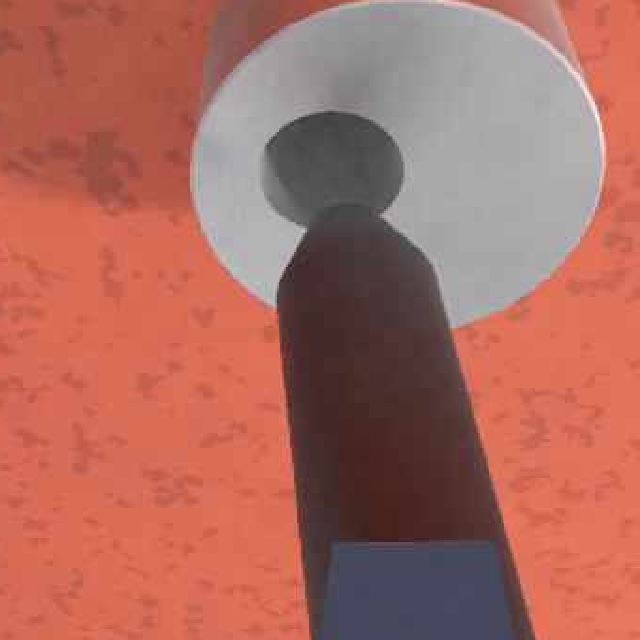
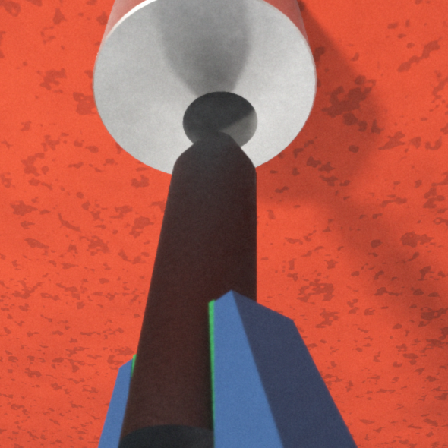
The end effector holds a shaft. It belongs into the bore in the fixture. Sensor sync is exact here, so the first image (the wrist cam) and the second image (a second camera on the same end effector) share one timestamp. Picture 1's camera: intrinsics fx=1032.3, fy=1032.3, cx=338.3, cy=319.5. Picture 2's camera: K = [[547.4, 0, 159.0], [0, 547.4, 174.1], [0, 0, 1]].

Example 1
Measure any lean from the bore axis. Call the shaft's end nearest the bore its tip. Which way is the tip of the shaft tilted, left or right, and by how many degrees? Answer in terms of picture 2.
Right, 3 degrees
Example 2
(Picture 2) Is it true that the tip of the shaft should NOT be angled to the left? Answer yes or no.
no
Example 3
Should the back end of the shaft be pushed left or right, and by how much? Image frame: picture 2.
Right, 3°
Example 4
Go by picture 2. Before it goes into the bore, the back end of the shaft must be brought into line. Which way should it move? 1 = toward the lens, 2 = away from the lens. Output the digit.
2
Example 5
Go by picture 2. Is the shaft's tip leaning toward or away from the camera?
It's leaning away from the camera.
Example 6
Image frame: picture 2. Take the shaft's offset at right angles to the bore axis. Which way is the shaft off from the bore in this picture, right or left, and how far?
Left, 1 mm
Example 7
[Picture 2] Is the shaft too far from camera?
No
